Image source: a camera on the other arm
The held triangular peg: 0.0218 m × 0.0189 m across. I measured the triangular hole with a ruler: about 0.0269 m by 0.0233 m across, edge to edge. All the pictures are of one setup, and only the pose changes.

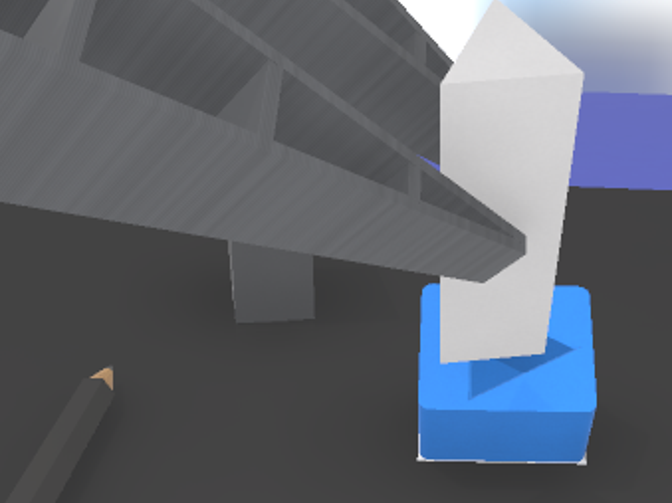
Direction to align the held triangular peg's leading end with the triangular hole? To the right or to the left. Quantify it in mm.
right, 4 mm
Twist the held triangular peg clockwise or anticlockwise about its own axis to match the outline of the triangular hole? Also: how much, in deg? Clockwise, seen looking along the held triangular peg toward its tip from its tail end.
anticlockwise, 22°
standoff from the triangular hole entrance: 18 mm

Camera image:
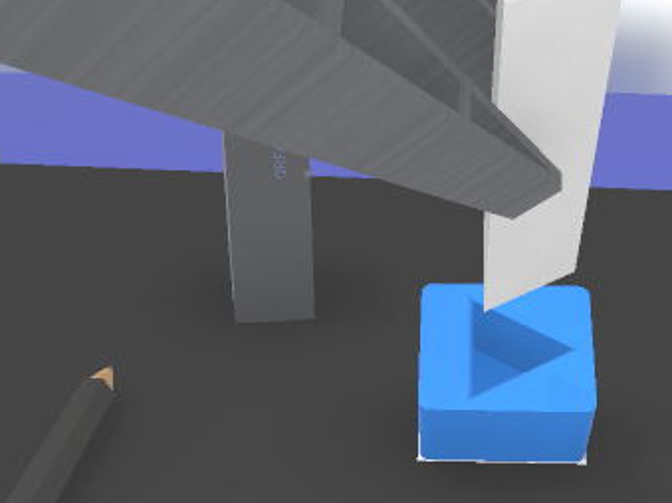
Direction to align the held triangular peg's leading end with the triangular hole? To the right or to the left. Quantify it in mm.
0 mm
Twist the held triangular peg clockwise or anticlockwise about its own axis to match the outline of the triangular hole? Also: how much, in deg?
0°
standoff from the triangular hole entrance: 28 mm

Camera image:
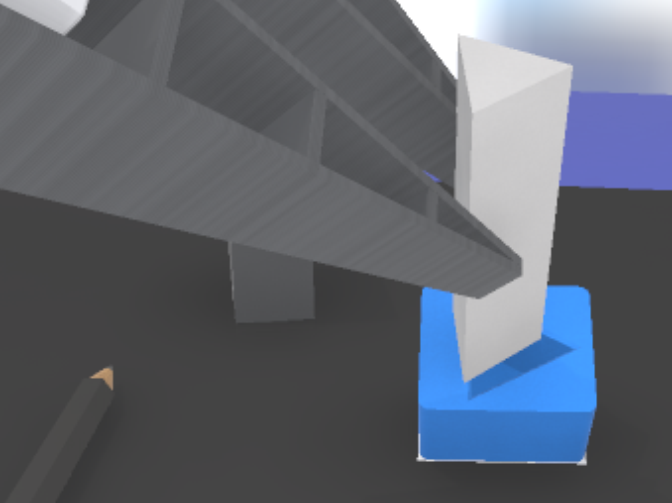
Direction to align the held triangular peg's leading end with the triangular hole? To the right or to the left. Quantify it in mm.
right, 5 mm
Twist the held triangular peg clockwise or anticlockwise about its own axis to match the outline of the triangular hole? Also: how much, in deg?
clockwise, 7°
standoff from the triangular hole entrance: 2 mm

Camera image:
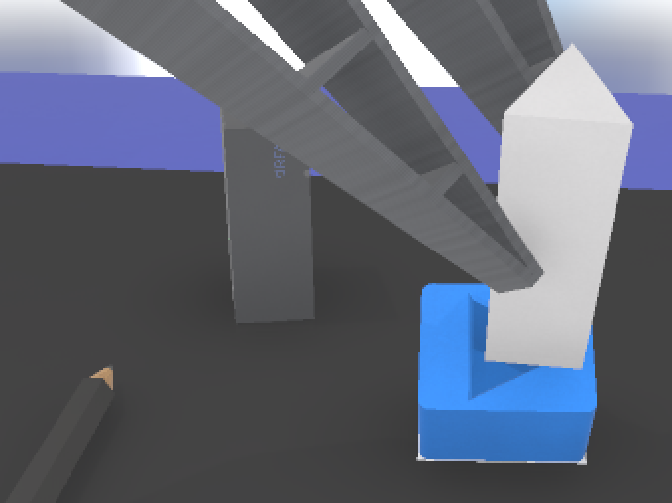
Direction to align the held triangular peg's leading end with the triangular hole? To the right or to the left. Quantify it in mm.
left, 6 mm
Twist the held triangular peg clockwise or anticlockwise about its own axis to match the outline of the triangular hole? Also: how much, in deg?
anticlockwise, 35°
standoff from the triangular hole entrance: 1 mm

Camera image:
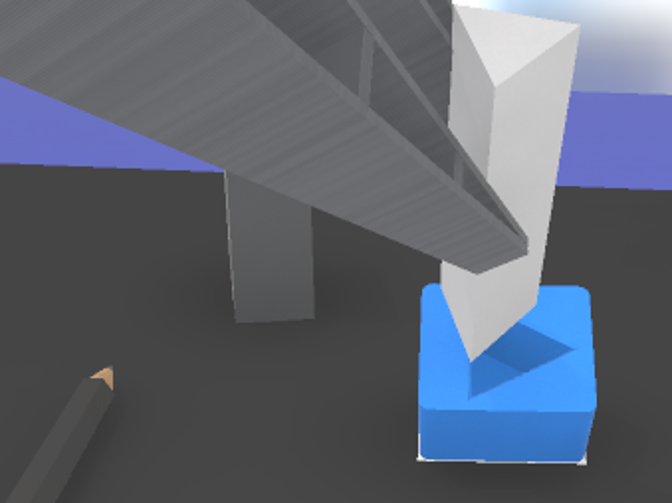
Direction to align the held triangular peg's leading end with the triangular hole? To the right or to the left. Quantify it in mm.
right, 6 mm
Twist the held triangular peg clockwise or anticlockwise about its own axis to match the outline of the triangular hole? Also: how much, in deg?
clockwise, 18°
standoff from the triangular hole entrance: 11 mm

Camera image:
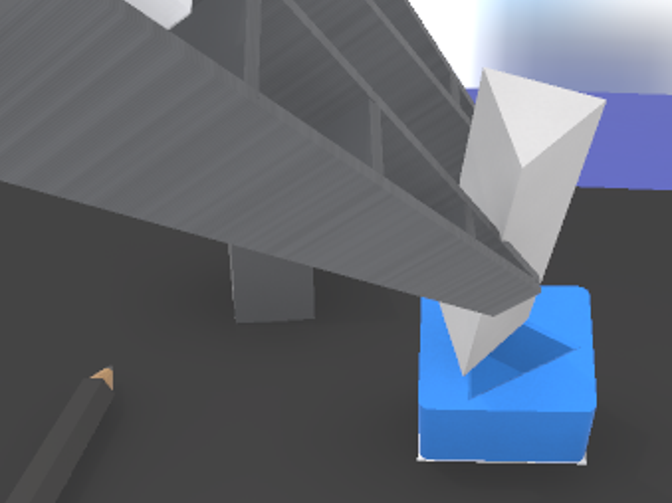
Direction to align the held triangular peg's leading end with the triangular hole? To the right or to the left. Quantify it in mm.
right, 7 mm
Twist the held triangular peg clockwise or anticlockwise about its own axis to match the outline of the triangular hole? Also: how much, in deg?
clockwise, 18°
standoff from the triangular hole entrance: 2 mm
